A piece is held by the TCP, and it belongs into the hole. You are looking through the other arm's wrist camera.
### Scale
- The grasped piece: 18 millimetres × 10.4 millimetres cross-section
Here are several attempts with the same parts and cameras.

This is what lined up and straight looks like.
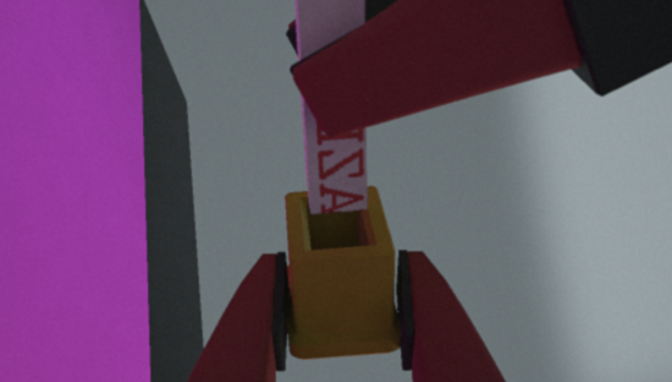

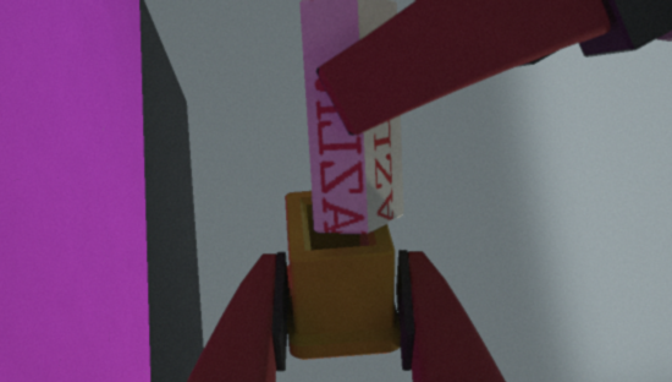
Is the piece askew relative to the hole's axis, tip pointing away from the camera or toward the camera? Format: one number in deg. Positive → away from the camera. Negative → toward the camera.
-20.5
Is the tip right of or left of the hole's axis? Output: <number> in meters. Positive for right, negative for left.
0.0047
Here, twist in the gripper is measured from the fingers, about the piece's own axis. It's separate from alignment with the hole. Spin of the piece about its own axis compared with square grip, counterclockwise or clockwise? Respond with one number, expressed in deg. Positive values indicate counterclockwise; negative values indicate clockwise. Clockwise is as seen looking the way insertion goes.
-28.7
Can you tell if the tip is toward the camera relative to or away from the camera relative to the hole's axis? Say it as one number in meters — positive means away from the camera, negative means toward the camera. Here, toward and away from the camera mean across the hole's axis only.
-0.0082
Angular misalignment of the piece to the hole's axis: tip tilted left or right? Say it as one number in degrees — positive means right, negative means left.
1.3
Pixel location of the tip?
(360, 224)
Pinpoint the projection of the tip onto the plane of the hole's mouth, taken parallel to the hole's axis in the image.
(361, 240)

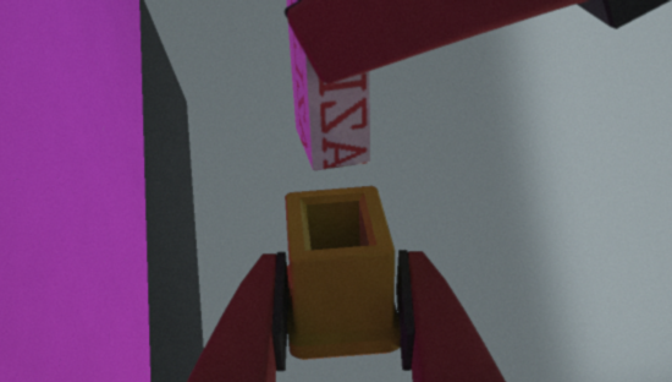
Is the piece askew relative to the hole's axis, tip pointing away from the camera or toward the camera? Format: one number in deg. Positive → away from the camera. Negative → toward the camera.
1.5
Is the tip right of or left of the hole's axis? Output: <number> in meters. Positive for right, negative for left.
-0.0003
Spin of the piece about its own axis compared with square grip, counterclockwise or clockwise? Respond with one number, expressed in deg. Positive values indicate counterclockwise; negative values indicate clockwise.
6.1
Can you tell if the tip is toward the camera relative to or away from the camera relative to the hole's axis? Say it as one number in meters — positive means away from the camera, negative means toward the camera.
0.0000
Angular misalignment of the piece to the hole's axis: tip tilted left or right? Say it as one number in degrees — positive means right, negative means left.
0.1
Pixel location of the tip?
(331, 146)
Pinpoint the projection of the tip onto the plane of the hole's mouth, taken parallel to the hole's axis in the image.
(334, 220)

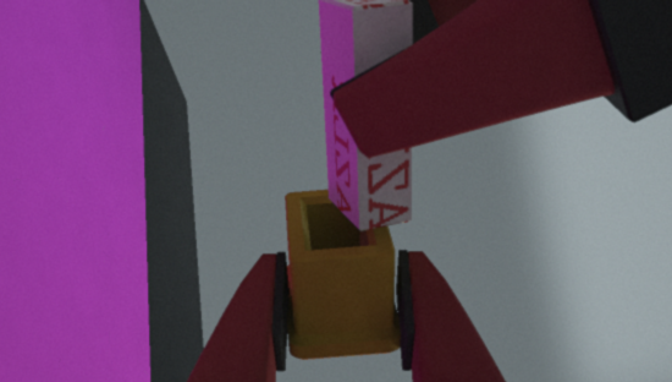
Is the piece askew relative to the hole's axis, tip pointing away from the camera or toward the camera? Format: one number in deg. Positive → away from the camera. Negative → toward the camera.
-7.3
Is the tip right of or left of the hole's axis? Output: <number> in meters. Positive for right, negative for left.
0.0064
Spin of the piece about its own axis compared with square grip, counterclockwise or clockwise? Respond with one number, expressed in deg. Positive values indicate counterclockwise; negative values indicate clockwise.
14.4
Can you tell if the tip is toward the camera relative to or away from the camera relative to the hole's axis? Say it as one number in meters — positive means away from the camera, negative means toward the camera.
0.0007
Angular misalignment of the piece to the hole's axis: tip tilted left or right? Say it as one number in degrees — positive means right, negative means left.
0.6
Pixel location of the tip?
(368, 211)
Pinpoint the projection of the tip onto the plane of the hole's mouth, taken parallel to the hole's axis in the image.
(368, 217)

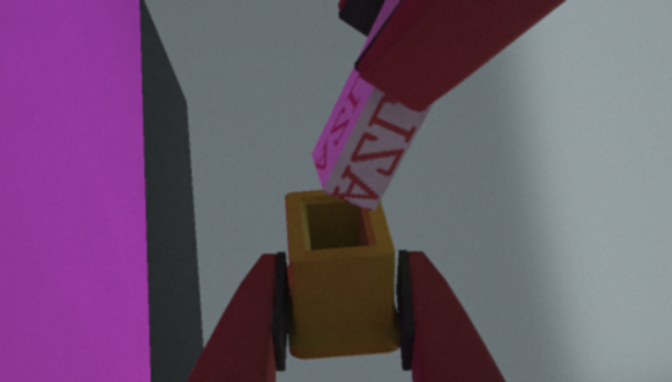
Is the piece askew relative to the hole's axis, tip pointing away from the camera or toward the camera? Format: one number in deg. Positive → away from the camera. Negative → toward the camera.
-8.6
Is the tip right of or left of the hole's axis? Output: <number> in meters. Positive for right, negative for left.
0.0011
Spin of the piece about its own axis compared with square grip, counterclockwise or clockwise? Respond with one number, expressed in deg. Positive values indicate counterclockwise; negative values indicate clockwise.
-3.2
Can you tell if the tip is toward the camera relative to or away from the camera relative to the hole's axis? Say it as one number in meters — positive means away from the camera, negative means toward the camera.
-0.0039
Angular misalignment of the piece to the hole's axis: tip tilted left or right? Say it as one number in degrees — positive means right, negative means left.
-28.4
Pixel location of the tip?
(340, 183)
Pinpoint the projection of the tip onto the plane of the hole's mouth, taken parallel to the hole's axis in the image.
(342, 229)

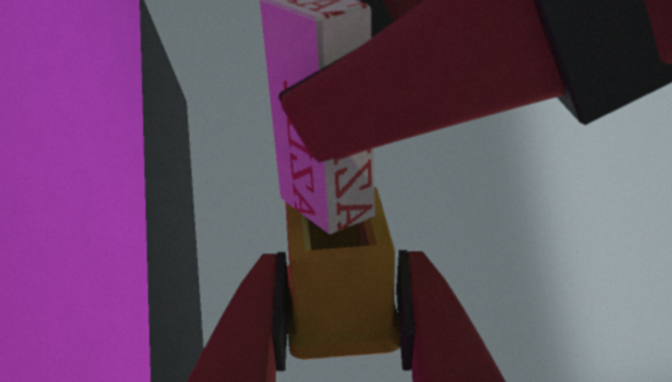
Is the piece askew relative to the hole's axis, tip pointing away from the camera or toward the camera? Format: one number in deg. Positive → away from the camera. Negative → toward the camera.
0.3
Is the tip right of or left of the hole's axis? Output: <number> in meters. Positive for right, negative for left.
-0.0018
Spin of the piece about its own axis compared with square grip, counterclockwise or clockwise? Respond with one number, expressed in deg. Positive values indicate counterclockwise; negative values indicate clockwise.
28.8
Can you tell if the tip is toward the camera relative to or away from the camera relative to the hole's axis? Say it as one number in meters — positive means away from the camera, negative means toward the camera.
-0.0002
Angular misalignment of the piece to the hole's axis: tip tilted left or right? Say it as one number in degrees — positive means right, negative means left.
0.8
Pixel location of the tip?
(326, 208)
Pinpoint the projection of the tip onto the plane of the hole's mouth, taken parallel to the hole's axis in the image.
(326, 220)

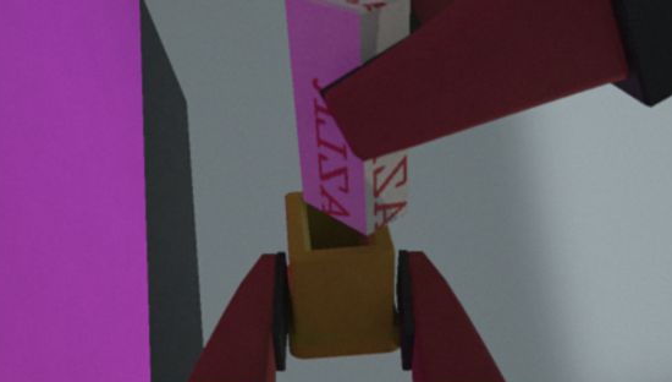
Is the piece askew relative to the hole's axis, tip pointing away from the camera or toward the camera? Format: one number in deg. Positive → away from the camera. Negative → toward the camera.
1.8
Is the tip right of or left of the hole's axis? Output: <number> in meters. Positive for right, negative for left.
0.0037
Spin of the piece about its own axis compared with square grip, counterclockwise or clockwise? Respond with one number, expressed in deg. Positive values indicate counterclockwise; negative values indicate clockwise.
28.2
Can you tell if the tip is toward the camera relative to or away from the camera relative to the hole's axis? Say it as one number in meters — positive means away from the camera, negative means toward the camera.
-0.0048
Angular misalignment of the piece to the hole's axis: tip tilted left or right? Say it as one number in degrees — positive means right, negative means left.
1.1
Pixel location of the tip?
(354, 208)
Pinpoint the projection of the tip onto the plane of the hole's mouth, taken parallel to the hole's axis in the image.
(355, 231)
